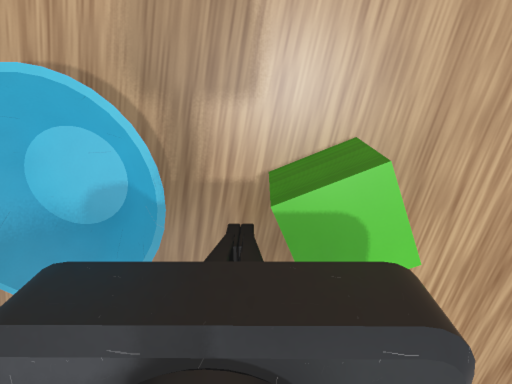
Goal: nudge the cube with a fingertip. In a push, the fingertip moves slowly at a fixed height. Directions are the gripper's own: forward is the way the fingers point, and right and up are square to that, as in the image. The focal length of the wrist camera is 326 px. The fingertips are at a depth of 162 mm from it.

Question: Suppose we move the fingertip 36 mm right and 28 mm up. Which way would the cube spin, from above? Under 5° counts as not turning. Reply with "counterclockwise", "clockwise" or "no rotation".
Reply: clockwise

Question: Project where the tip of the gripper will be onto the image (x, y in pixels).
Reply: (318, 183)

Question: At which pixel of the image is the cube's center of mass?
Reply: (335, 212)
